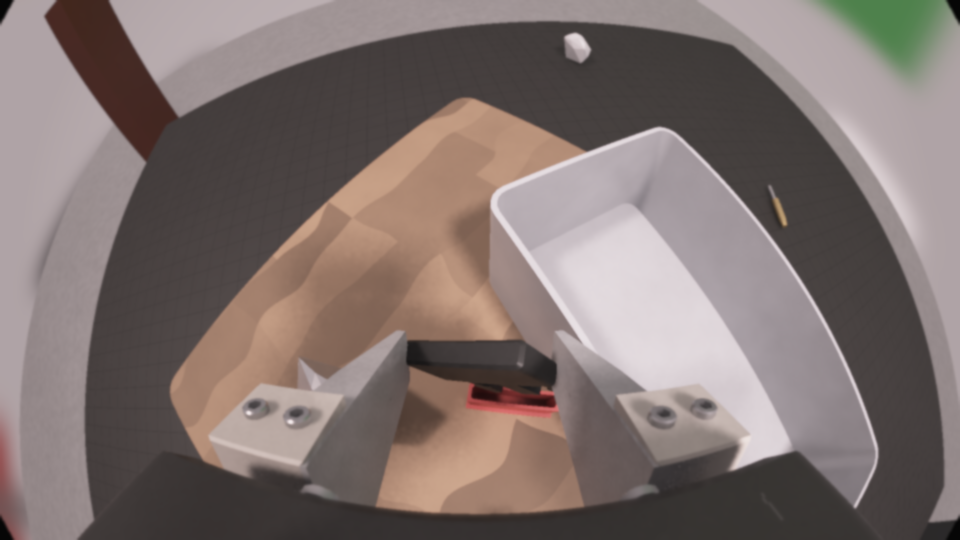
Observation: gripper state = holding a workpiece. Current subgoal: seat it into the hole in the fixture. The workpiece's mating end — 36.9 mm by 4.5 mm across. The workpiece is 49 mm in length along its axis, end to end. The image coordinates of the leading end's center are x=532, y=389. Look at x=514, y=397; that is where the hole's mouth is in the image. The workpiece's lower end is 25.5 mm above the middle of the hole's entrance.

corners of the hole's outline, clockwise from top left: x=472, y=385, x=557, y=395, x=556, y=408, x=470, y=398
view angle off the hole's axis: 7°
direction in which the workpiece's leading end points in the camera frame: [0.55, 0.47, 0.69]
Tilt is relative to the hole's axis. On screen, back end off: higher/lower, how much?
Higher, 6°
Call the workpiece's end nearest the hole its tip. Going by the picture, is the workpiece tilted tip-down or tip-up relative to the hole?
tip-down
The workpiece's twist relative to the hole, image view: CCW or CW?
CW
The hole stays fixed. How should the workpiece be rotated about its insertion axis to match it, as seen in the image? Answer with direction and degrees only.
counterclockwise 2 degrees
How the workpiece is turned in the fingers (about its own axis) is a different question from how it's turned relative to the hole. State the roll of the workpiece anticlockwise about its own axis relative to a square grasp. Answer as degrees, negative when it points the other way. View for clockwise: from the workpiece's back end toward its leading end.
-12
